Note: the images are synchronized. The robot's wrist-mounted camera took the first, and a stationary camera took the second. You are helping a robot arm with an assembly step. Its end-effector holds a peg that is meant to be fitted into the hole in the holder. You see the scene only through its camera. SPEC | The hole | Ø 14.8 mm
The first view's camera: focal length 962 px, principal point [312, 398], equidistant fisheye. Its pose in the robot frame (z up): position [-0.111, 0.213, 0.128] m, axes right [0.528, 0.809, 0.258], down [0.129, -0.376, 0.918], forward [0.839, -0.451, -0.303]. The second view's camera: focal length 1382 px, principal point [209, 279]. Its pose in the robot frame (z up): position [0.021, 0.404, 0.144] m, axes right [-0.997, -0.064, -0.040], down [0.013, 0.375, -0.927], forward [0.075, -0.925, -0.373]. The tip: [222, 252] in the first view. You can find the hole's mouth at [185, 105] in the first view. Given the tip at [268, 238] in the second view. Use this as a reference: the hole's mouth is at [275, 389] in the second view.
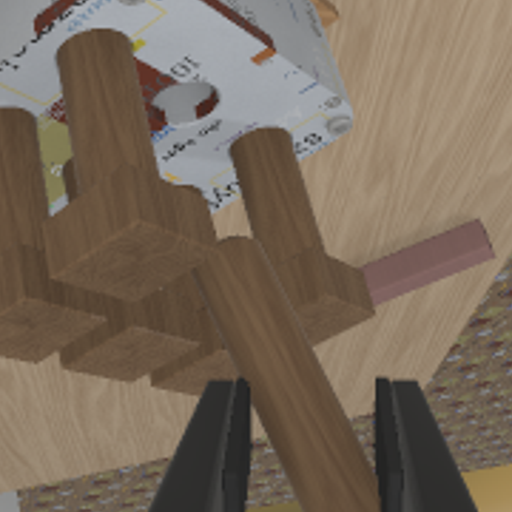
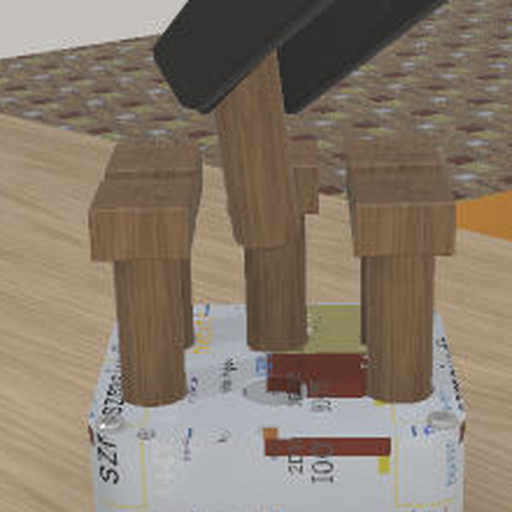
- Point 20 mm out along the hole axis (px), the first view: [204, 182]
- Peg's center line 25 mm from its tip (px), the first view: [275, 362]
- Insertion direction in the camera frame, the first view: [-0.26, -0.92, 0.30]
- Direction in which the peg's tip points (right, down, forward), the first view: [-0.42, -0.86, 0.27]
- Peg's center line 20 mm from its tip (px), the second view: [255, 154]
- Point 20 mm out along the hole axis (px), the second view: [273, 307]
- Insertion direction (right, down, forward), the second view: [0.04, 0.93, 0.37]
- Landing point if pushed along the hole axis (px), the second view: [271, 388]
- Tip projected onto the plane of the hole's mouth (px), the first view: [186, 108]

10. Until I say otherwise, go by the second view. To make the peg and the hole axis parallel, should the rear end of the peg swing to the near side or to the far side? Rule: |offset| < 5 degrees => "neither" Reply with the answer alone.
Far side

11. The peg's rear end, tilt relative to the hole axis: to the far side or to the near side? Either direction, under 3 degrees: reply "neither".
Near side

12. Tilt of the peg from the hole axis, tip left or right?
Right

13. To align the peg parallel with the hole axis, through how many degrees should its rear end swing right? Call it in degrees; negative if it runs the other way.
+6
